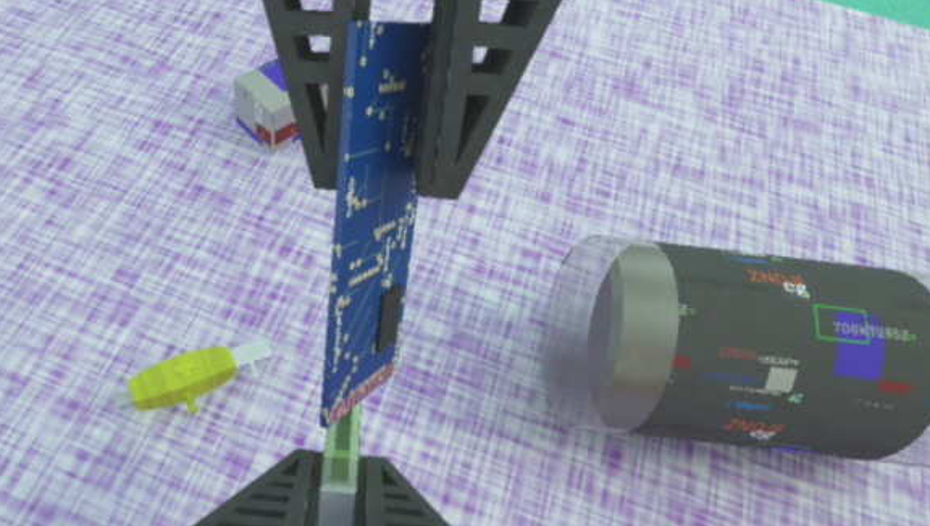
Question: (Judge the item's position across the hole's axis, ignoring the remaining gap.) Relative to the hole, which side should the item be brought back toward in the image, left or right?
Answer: Left

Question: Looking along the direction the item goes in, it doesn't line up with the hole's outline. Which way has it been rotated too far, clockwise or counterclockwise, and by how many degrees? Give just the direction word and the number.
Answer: clockwise 29

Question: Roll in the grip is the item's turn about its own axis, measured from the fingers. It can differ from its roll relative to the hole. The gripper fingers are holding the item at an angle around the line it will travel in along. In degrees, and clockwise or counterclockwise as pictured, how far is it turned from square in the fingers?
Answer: 29 degrees, clockwise

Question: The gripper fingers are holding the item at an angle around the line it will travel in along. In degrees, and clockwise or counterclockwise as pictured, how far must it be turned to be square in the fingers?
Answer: 29 degrees, counterclockwise

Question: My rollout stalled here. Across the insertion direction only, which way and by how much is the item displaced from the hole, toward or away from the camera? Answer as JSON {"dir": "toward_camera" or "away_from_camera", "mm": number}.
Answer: {"dir": "toward_camera", "mm": 6.4}

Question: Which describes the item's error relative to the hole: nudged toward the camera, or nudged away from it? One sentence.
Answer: It's nudged toward the camera.
